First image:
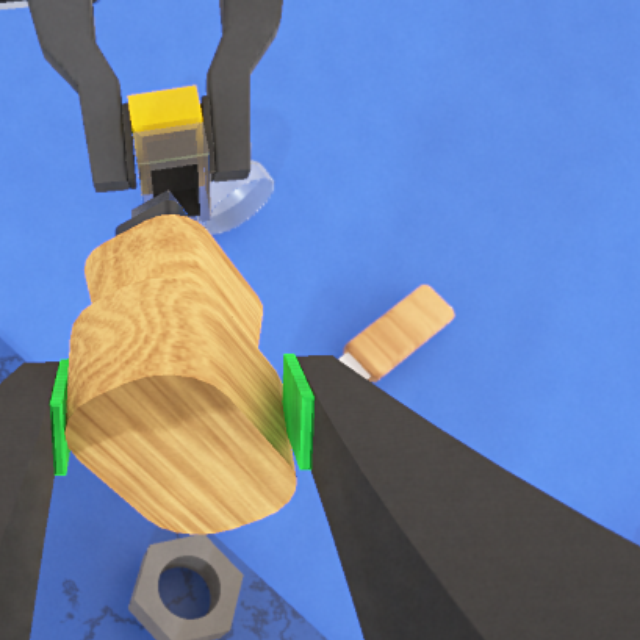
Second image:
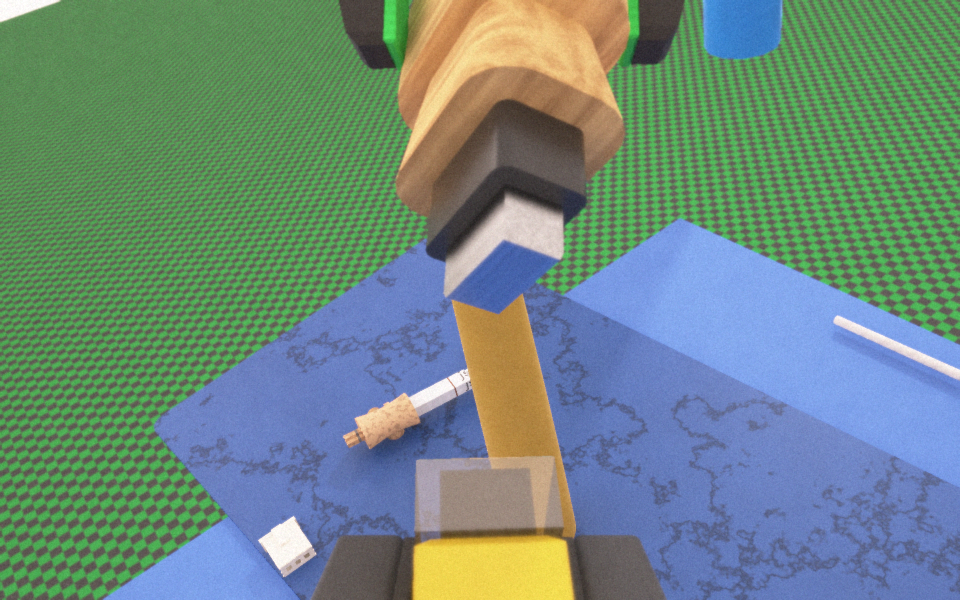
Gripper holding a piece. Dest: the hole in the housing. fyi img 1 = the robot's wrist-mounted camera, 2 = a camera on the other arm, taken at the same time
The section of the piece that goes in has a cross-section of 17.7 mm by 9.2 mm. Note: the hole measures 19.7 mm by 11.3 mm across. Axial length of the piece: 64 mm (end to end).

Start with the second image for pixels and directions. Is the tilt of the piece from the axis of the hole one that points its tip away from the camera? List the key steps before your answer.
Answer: Tip at (500, 279)
50 mm back along its center line: (508, 39)
If it were straight, that would be at (483, 98)
The difference has a component of 61.7 px towards the camera
At about 5.12 px/mm, that's 61.7 / 5.12 = 12.1 mm
Its tail end leans asin(12.1 / 50) = 14° that way, so its tip points away from the camera
Answer: Yes

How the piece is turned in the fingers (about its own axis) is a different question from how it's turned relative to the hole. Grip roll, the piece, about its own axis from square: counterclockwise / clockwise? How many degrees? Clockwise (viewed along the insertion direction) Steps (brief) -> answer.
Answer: Across its tip, its midline runs from (473, 270) to (527, 288)
Square in the fingers, that would run from (469, 279) to (532, 279)
So it's rolled about 32° counterclockwise
Answer: 32 degrees counterclockwise

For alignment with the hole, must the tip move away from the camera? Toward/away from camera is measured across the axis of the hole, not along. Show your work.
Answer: The second image: tip at (500, 279), hole at (483, 511)
The first image: tip at (171, 225), hole at (176, 194)
Let g be the gap along the axis, d the offset away from the second image's camera, and s the offset to the right in the second image
s ≈ 4.6 mm
In the second image it looks 31.0 mm out along the axis: 0.86 g - 0.52 d + 0.01 s = 31.0
In the first image it looks 6.4 mm out along the axis: 0.78 g + 0.62 d - 0.08 s = 6.4
Solving: g = 24.2 mm, d = -19.5 mm
Answer: Yes

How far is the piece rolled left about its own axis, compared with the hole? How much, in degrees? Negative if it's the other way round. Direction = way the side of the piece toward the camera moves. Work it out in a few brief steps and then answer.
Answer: Across its tip, its midline runs from (473, 270) to (527, 288)
Matched to the hole, that would run from (469, 278) to (532, 280)
So it's rolled about 27° right
Answer: -27

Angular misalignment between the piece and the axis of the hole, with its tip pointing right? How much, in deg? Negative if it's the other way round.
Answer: -6
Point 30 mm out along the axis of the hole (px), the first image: (193, 295)
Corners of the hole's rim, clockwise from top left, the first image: (150, 170), (197, 163), (200, 215), (156, 222)
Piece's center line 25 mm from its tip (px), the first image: (176, 305)
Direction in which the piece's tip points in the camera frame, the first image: [0.00, -0.74, 0.68]
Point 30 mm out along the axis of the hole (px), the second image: (474, 346)
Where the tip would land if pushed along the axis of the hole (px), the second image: (513, 419)
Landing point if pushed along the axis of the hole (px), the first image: (157, 140)

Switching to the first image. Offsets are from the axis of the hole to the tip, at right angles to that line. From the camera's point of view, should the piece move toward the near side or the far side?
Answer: Toward the far side.

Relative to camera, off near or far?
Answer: Near
